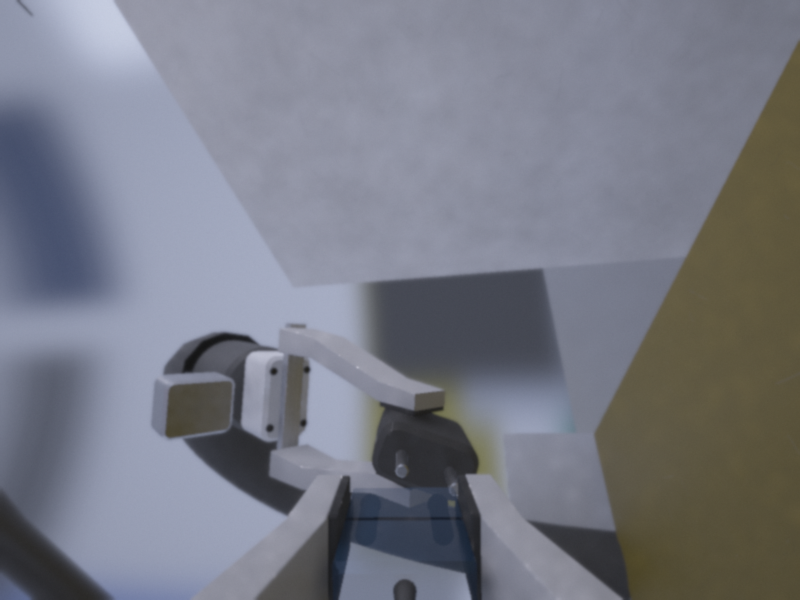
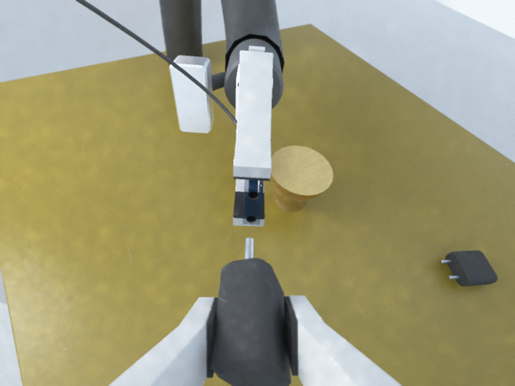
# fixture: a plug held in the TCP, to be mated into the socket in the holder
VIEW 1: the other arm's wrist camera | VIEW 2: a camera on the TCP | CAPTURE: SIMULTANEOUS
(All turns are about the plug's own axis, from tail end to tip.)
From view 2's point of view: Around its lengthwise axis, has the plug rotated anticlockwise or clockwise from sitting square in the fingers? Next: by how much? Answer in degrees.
anticlockwise, 16 degrees

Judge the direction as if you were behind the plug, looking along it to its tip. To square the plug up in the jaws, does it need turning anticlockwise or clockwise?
clockwise

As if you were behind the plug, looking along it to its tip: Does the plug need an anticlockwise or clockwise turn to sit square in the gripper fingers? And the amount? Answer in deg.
clockwise, 16 degrees

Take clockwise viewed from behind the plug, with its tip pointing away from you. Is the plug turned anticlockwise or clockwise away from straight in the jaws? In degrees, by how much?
anticlockwise, 16 degrees
